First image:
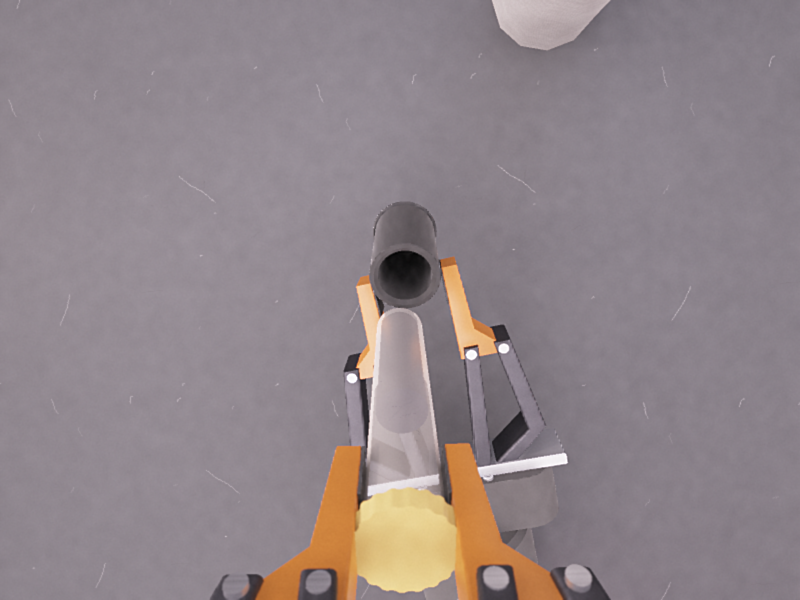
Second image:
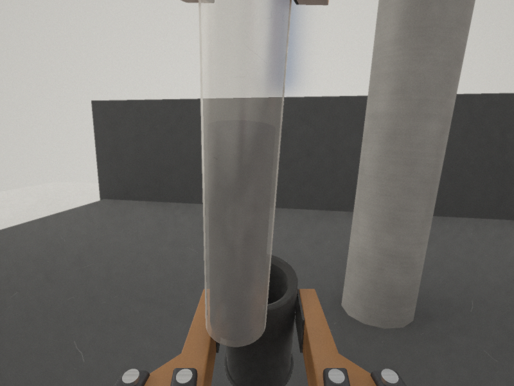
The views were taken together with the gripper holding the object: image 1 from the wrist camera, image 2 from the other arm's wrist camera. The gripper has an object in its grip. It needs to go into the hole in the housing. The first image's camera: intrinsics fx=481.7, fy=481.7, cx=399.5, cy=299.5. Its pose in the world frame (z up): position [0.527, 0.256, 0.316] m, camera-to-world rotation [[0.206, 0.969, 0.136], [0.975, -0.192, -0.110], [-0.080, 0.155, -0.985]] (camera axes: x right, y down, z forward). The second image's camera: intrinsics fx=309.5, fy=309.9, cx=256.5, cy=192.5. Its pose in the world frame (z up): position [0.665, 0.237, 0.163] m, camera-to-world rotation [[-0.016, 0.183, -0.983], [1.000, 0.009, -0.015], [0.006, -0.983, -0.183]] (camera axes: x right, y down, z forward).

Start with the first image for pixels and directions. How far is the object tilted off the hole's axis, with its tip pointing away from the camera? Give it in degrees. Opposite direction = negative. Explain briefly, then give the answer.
If it were straight, the object would be seen about 31° from end-on
It's seen about 24° from end-on
Its back end leans 31 - 24 = 7° towards the camera, so its tip points away from the camera
Final answer: 7
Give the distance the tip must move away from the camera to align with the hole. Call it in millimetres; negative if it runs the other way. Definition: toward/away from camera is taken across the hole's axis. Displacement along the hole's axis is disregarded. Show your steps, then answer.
The first image: tip at (399,327), hole at (405,277)
The second image: tip at (235,323), hole at (259,278)
Let g be the gap along the axis, d the offset away from the first image's camera, and s the offset to the right in the first image
s ≈ -2.3 mm
In the first image it looks 23.1 mm out along the axis: 0.43 g + 0.9 d + 0.01 s = 23.1
In the second image it looks -14.9 mm out along the axis: 0.7 g - 0.7 d - 0.16 s = -14.9
Solving: g = 2.6 mm, d = 24.4 mm
Final answer: -24.4
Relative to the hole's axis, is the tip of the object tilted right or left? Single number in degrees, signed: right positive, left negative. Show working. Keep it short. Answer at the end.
Tip at (399,327)
50 mm back along its center line: (401,384)
If it were straight, that would be at (398,398)
The difference has a component of 2.5 px right
At about 2.74 px/mm, that's 2.5 / 2.74 = 0.9 mm
Its back end leans asin(0.9 / 50) = 1° that way, so its tip points left
Final answer: -1
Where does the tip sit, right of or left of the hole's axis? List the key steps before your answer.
Tip at (399,327), hole at (405,277)
Gap along the axis ≈ 2.5 mm
Pushed straight in, it lands at (399,325)
Its miss has a component of 5.2 px left
Scale that way ≈ 2.22 px/mm
Offset = 5.2 / 2.22 = 2.3 mm
Final answer: left
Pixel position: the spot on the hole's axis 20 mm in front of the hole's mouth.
(405,298)
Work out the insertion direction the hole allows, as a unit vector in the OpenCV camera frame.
[0.01, -0.47, 0.88]
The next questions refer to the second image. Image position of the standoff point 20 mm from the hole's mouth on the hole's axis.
(259,240)
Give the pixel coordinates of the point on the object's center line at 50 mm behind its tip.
(239,188)
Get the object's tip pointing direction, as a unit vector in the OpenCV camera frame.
[-0.05, 0.92, 0.39]
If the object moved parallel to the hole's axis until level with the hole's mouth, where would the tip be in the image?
(236,328)
